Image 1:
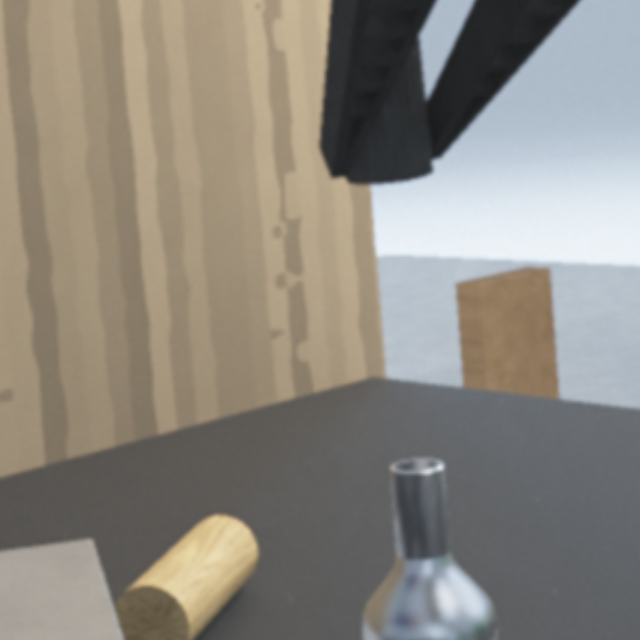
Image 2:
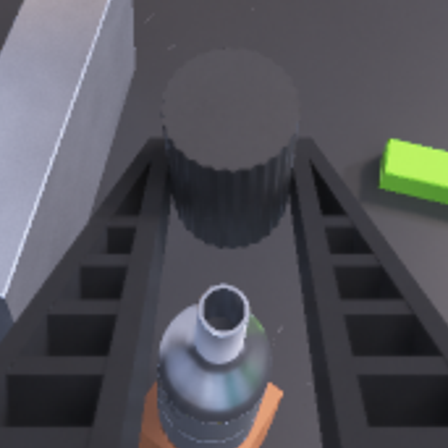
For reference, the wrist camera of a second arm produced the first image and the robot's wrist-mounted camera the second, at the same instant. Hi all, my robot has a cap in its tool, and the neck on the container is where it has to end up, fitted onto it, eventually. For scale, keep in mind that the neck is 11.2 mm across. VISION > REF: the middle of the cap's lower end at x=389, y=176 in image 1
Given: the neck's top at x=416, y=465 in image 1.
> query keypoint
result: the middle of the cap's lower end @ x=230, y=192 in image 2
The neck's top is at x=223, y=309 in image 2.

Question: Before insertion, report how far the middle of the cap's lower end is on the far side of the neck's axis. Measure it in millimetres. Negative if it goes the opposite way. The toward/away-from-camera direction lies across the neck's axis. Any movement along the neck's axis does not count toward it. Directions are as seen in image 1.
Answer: -5

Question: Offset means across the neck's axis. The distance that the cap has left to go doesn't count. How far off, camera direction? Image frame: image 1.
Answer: 5 mm too close to the camera.

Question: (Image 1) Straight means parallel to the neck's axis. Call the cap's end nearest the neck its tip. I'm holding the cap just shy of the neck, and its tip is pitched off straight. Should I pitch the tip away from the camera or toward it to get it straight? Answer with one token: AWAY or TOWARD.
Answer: TOWARD

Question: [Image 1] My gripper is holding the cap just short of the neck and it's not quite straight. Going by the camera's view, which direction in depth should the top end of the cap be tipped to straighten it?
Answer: Away from the camera

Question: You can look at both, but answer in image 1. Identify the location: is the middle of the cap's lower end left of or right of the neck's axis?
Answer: left

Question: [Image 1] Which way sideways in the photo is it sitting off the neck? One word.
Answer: left
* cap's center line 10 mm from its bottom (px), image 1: x=384, y=127
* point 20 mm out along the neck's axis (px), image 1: x=409, y=369
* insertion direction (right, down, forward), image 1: [0.08, 0.99, 0.07]
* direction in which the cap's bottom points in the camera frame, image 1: [0.11, 0.98, 0.18]
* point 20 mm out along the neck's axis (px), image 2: x=230, y=272
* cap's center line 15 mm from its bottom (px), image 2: x=230, y=149
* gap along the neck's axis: 60 mm
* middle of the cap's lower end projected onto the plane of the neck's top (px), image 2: x=210, y=328
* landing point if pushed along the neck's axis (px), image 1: x=412, y=471
